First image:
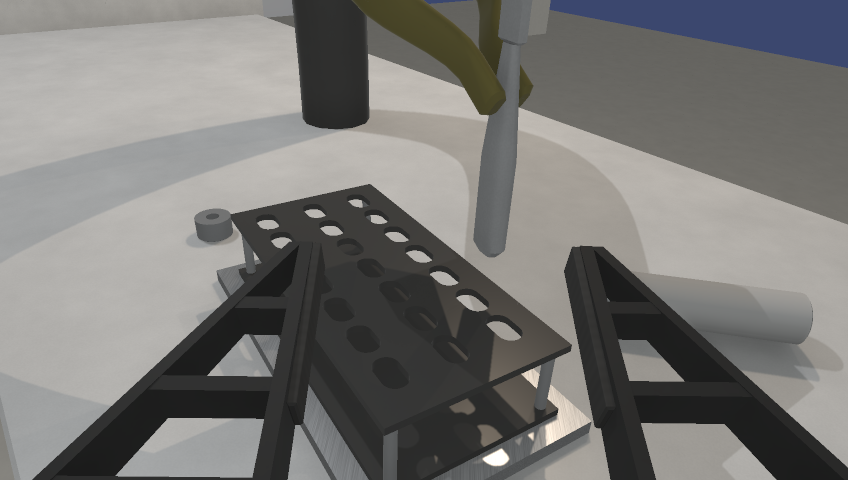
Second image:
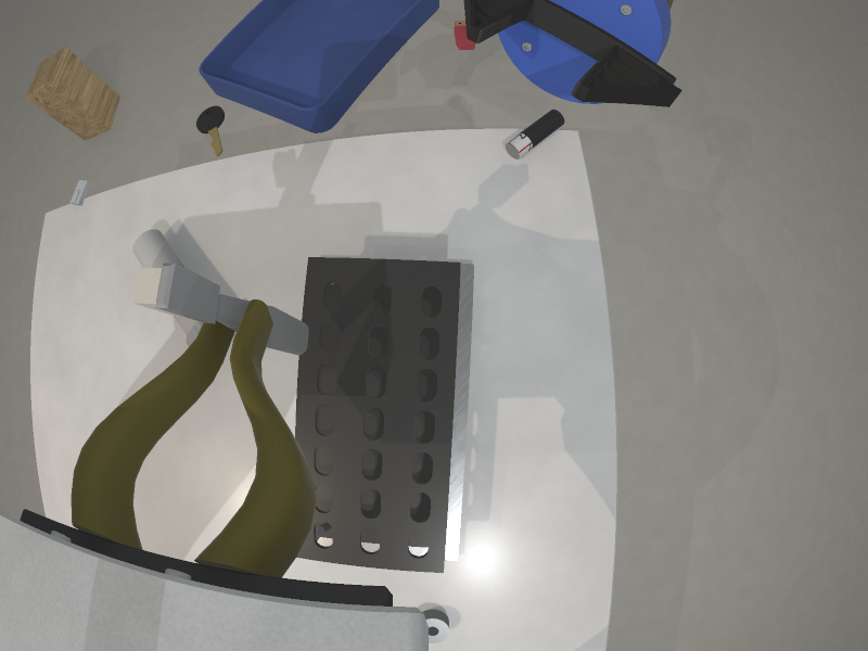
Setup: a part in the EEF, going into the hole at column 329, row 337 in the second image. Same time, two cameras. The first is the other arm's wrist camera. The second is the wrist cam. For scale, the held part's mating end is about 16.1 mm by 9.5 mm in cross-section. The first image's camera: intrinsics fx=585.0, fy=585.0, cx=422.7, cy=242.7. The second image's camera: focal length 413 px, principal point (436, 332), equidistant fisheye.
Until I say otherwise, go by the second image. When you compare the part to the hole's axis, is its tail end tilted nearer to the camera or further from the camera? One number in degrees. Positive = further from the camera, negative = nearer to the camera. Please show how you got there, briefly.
If it were straight, the part would be seen about 20° from end-on
It's seen about 19° from end-on
Its tail end leans 20 - 19 = 1° nearer to the camera, so its leading end points further from the camera
Final answer: -1

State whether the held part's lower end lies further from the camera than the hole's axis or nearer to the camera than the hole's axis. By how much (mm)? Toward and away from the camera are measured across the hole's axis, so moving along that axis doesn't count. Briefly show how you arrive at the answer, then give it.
The second image: leading end at (301, 339), hole at (329, 337)
The first image: leading end at (488, 251), hole at (472, 299)
Let g be the gap along the axis, d the offset away from the second image's camera, and s the offset downward in the second image
s ≈ 4.9 mm
In the second image it looks 12.9 mm out along the axis: 0.28 g + 0.96 d - 0.04 s = 12.9
In the first image it looks 21.0 mm out along the axis: 0.81 g + 0.26 d + 0.52 s = 21.0
Solving: g = 20.3 mm, d = 7.7 mm
Final answer: 7.7 mm further

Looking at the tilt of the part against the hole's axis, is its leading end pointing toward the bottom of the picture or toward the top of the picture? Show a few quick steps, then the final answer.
Leading end at (301, 339)
50 mm back along its center line: (261, 324)
If it were straight, that would be at (259, 327)
The difference has a component of 4.5 px toward the top of the picture
At about 2.69 px/mm, that's 4.5 / 2.69 = 1.7 mm
Its tail end leans asin(1.7 / 50) = 2° that way, so its leading end points toward the bottom of the picture
Final answer: down

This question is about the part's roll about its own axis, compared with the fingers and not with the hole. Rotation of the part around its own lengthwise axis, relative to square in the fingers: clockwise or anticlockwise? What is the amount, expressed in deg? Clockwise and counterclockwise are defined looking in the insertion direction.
4° clockwise

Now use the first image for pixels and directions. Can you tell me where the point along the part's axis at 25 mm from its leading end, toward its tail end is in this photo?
(494, 199)

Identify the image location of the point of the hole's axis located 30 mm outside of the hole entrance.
(477, 239)

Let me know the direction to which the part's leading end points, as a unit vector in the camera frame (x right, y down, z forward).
[-0.04, 0.84, 0.54]

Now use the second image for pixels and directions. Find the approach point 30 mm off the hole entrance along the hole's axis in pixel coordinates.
(312, 331)

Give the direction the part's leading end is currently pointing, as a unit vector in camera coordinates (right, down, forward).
[-0.01, 0.13, 0.99]

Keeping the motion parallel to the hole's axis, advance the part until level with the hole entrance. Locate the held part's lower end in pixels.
(313, 342)

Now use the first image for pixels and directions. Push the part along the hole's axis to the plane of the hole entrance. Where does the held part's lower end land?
(483, 290)

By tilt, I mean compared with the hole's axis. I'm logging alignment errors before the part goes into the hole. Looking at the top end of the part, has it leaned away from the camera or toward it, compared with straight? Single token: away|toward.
toward
